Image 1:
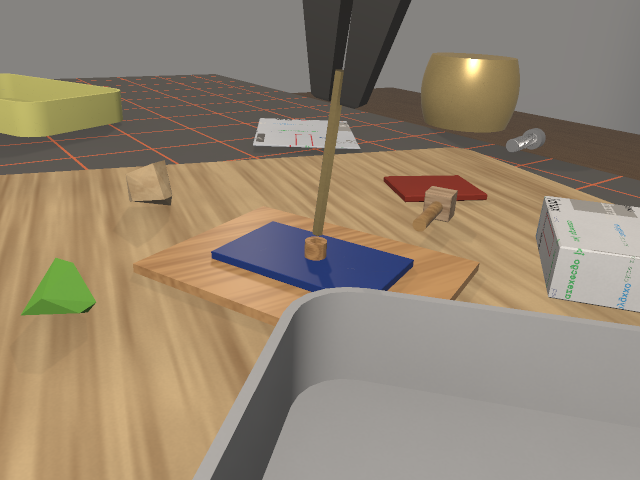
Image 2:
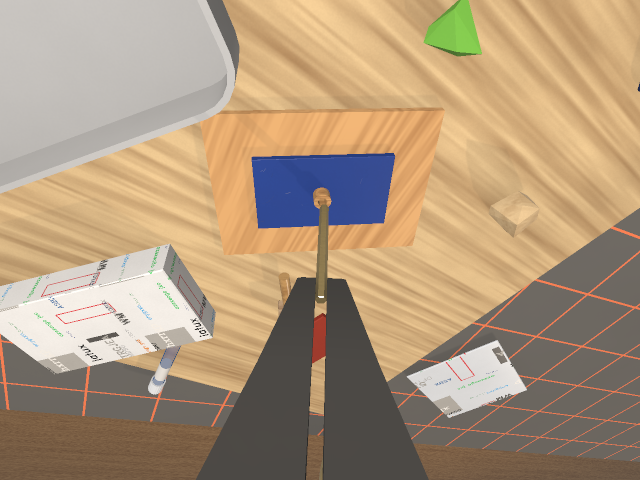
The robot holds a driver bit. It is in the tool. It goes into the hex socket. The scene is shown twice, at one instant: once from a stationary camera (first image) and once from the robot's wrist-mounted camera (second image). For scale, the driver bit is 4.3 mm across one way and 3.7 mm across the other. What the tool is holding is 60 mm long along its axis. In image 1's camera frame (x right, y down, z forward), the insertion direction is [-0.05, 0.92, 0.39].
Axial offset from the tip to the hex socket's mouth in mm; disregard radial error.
2 mm
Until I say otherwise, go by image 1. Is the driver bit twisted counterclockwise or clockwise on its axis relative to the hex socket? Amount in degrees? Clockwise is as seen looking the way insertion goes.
Can't tell exactly from this view: somewhere between 19 deg clockwise and 13 deg counterclockwise. I'd look again from closer, or from another side.
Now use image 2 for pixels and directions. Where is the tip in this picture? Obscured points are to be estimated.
(324, 207)
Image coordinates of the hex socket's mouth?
(322, 202)
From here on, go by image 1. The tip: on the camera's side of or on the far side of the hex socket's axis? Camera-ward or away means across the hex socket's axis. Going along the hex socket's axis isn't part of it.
Far side
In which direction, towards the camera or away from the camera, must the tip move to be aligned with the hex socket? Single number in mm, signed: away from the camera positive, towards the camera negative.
-2
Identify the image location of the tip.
(317, 233)
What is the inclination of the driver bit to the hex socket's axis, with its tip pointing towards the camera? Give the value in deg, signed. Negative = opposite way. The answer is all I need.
-6
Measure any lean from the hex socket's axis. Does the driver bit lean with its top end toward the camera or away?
toward
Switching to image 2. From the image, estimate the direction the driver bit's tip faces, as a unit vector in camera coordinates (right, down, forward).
[0.03, -0.61, 0.79]
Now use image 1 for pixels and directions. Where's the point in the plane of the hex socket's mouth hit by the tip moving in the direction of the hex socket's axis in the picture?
(316, 239)
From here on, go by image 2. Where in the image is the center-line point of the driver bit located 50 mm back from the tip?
(321, 280)
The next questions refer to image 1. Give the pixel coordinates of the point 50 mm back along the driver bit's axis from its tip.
(336, 102)
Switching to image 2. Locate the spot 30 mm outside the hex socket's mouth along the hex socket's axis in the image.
(330, 243)
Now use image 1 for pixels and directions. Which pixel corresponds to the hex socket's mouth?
(316, 240)
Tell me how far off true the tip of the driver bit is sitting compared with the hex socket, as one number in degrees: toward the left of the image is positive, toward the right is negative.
5°
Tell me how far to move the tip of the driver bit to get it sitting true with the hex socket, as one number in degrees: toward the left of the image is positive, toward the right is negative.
-5°
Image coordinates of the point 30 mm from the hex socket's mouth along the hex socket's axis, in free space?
(319, 162)
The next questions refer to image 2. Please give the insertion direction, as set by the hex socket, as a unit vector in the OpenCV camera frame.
[-0.10, -0.65, 0.75]
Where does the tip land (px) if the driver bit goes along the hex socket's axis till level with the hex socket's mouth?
(323, 204)
